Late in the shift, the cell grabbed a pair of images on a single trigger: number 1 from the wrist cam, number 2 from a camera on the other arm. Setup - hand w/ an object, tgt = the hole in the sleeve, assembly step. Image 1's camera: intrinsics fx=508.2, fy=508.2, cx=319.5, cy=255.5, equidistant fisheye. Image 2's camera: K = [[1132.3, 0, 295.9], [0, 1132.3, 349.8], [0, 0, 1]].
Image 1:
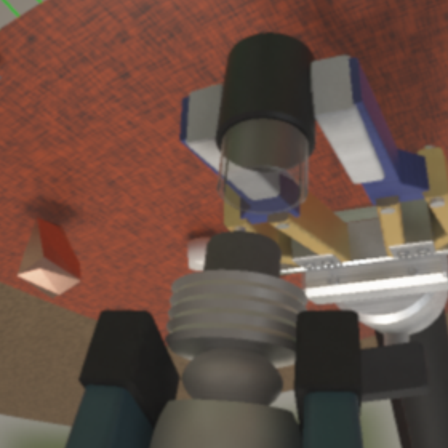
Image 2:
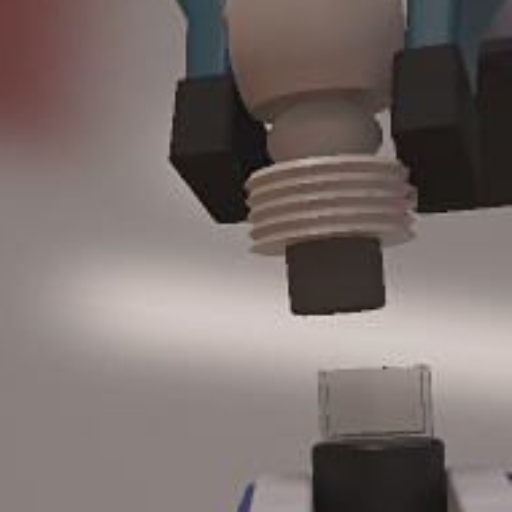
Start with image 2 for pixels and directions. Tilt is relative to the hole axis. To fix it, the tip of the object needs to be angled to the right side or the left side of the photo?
It needs to be angled to the left side.

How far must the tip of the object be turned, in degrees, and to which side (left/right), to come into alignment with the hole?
2 degrees, left

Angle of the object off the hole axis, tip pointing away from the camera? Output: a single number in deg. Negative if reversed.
0

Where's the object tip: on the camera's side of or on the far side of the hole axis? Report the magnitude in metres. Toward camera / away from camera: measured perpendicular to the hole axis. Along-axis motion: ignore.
camera's side, 0.0043 m

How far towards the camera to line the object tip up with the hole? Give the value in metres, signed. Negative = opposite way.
-0.0043
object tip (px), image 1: [244, 247]
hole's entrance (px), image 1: [262, 193]
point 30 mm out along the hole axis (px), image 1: [254, 345]
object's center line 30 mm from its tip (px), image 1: [231, 401]
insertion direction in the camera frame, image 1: [0.00, -0.91, 0.42]
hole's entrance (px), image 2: [373, 368]
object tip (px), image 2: [338, 311]
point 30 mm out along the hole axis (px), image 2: [363, 177]
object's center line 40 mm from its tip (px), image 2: [317, 53]
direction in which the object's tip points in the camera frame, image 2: [0.08, 1.00, -0.04]
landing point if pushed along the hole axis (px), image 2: [341, 369]
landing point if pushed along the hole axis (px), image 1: [246, 207]
